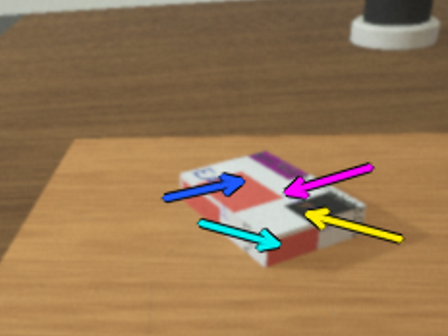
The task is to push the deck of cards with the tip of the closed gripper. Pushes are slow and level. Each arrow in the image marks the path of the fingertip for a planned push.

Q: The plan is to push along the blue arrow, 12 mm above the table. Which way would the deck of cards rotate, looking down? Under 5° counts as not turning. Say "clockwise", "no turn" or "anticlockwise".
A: clockwise
